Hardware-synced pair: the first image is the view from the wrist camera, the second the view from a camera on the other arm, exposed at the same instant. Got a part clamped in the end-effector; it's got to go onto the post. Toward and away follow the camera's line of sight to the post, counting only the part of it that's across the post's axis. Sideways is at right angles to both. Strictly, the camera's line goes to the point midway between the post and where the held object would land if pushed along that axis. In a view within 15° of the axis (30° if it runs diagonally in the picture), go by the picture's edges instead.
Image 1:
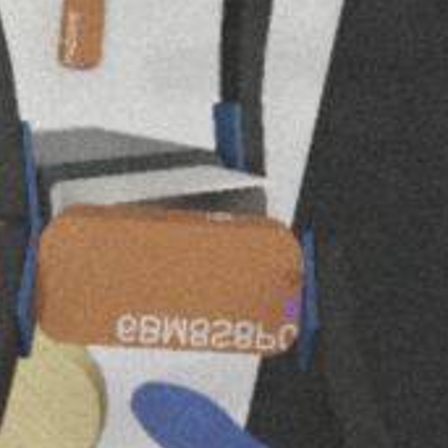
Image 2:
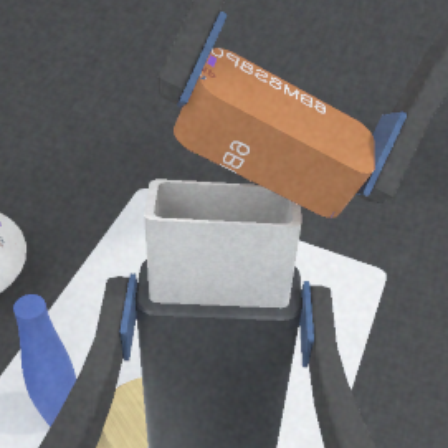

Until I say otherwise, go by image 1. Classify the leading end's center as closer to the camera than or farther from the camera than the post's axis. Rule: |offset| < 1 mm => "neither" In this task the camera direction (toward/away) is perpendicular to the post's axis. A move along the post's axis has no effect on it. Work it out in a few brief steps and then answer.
Image 1: leading end at (172, 268), post at (191, 228)
Image 2: leading end at (262, 158), post at (224, 202)
Let g be the gap along the axis, d the offset away from image 1's camera, and s the offset downward in image 1
s ≈ 7.0 mm
In image 1 it looks -0.6 mm out along the axis: 0.42 g + 0.91 d - 0.04 s = -0.6
In image 2 it looks 9.2 mm out along the axis: 0.77 g + 0.31 d + 0.56 s = 9.2
Solving: g = 8.6 mm, d = -4.3 mm
Answer: closer
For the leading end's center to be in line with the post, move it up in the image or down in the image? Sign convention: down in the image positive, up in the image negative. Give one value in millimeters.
-7.0
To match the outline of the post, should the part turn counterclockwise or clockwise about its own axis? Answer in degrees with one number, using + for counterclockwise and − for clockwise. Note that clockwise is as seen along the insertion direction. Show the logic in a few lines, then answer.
Across its leading end, its midline runs from (48, 260) to (292, 276)
Matched to the post, that would run from (49, 277) to (292, 259)
So it's rolled about 8° clockwise
Answer: +8
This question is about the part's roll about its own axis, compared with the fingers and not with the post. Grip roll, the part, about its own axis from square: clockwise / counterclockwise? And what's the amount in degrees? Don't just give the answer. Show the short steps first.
Across its leading end, its midline runs from (48, 260) to (292, 276)
Square in the fingers, that would run from (48, 262) to (292, 274)
So it's rolled about 1° clockwise
Answer: clockwise, 1°
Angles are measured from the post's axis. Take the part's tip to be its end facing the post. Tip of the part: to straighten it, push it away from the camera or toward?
Toward
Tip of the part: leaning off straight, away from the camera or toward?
Away
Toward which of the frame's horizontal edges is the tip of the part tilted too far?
Toward the top edge
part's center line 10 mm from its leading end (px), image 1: (171, 282)
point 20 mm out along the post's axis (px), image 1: (246, 247)
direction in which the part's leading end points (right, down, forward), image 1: [-0.11, -0.14, 0.98]
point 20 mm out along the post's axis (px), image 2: (228, 118)
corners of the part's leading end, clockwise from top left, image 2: (188, 93), (341, 173), (338, 225), (168, 140)
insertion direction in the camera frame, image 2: [-0.09, 0.71, 0.70]
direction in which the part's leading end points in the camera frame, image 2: [-0.47, 0.62, 0.62]
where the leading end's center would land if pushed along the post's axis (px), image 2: (259, 192)
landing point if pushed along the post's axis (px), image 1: (151, 258)
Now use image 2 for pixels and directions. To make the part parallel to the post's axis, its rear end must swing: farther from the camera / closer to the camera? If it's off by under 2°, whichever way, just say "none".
none
